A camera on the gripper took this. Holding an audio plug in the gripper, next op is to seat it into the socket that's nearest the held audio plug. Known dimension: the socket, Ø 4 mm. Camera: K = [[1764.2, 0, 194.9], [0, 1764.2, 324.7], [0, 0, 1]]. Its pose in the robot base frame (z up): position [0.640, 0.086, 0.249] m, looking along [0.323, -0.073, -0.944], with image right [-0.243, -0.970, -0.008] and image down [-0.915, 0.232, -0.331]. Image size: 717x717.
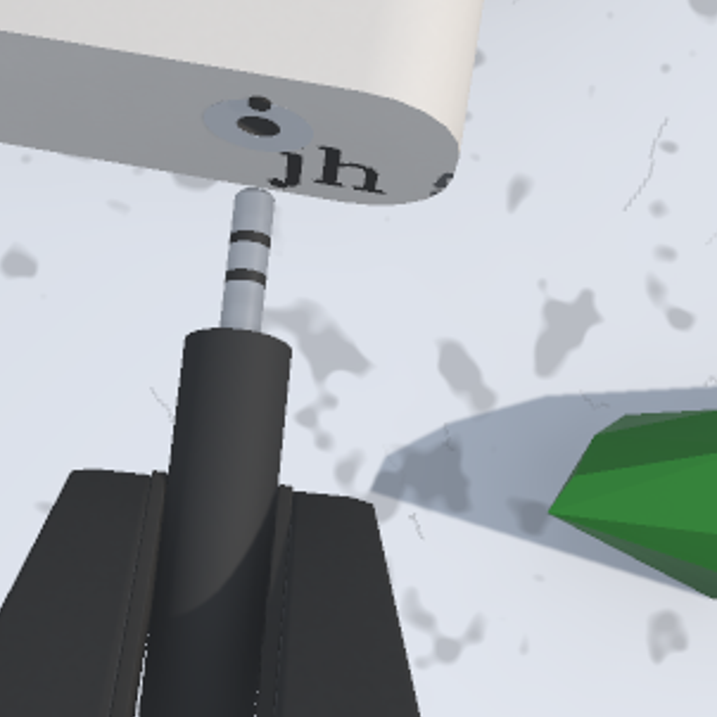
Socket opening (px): (258, 126)
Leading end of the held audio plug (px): (255, 193)
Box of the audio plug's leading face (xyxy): [241, 187, 269, 198]
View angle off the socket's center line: 64.4°
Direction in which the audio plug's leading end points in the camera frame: [0.11, -0.94, 0.31]
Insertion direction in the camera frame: [0.19, -0.93, 0.32]
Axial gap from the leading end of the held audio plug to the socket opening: 6.5 mm
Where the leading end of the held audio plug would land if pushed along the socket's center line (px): (268, 126)
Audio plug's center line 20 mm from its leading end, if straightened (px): (212, 410)
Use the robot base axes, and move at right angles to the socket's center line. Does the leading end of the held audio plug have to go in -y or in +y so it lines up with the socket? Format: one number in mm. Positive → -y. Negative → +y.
-0.8
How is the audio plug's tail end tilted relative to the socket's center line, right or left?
Right
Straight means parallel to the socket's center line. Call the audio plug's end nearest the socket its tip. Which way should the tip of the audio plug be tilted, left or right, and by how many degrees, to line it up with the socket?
Right, 4.4 degrees
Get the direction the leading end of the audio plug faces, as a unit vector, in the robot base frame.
[0.94, -0.35, 0.02]
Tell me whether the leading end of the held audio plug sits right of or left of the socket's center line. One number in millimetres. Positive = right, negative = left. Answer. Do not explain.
0.9
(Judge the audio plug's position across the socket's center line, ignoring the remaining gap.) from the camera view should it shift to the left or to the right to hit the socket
to the left
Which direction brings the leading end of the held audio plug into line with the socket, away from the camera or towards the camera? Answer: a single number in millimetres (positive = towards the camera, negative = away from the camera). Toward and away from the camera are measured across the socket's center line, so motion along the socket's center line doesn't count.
-0.3
